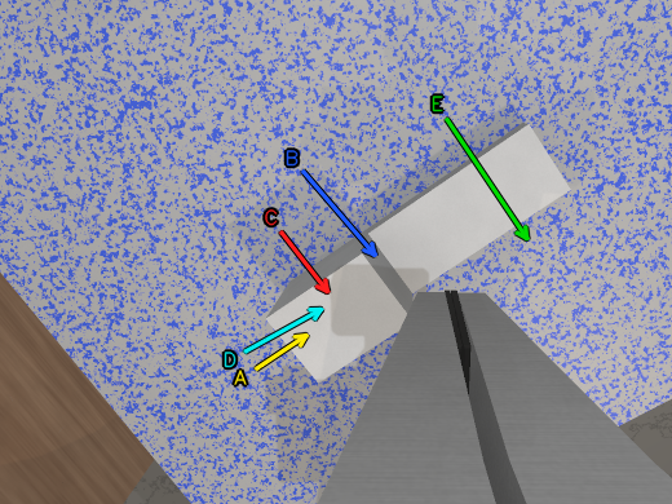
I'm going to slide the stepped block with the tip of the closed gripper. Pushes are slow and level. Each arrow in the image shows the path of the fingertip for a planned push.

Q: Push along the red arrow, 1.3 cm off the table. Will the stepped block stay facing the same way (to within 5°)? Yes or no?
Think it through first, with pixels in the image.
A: The push goes from (281, 232) to (327, 291).
In the image, it goes mostly down.
The center of mass is at (388, 267).
The push's line passes left of the center of mass.
Pushing down, left of the center of mass, turns it counterclockwise.
Answer: No
